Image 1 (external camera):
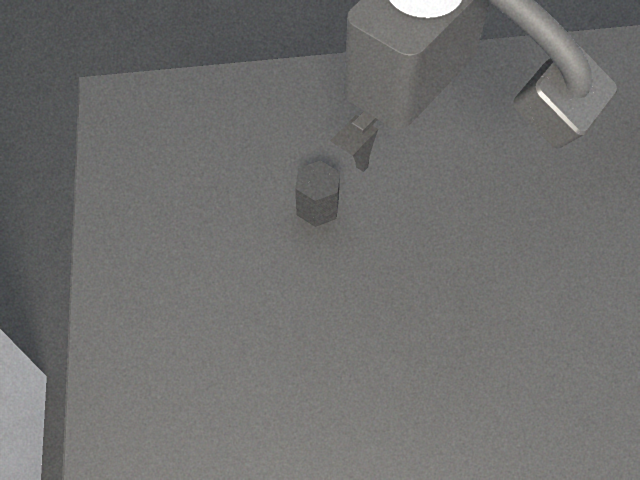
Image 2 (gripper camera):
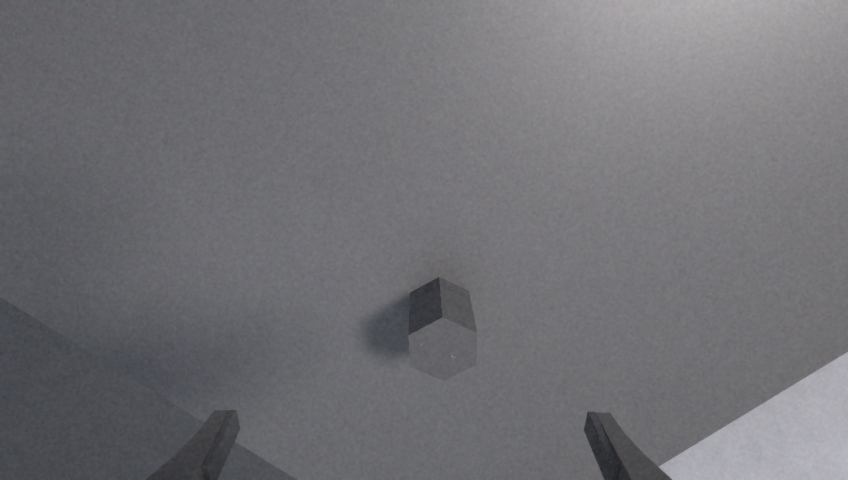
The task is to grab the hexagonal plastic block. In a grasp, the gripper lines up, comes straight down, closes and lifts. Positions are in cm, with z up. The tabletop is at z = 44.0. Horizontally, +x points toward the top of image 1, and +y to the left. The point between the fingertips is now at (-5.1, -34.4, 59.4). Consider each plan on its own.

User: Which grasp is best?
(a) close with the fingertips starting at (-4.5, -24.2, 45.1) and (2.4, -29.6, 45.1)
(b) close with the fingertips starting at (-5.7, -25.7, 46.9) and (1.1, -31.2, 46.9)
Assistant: (b)

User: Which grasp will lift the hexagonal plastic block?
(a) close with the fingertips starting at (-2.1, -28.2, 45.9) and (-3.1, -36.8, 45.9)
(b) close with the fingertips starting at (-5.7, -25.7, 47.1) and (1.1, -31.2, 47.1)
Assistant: (b)

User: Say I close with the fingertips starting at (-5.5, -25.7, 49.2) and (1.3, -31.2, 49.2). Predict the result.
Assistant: The fingers miss it, and close on air.

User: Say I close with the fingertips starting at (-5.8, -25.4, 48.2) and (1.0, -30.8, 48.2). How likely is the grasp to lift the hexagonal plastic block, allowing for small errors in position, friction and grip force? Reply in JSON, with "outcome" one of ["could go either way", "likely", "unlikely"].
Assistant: {"outcome": "could go either way"}

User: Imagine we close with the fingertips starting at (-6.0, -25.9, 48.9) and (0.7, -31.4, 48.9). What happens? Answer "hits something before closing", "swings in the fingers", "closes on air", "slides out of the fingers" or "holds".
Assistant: closes on air

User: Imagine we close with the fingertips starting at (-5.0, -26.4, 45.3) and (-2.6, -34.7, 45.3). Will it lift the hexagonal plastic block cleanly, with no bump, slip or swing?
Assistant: No.

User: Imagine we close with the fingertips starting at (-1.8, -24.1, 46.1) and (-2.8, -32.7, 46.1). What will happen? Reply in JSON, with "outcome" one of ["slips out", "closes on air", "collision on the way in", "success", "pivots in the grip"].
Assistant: {"outcome": "success"}

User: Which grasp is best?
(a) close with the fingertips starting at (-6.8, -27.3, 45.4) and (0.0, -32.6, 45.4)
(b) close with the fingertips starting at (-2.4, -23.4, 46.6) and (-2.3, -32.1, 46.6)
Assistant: (b)

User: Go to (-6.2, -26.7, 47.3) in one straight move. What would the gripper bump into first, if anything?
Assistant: The hexagonal plastic block
